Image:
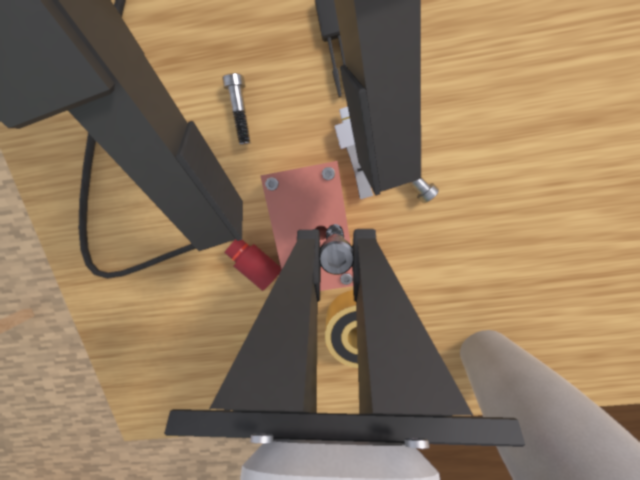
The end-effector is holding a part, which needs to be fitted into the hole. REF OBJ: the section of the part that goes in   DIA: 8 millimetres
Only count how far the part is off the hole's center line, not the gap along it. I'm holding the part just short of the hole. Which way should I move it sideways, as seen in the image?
Left.
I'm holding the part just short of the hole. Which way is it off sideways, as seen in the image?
Right.
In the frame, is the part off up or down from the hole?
up
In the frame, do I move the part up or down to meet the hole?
down
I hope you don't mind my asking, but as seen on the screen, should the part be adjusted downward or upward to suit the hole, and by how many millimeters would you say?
Downward, 6.2 mm
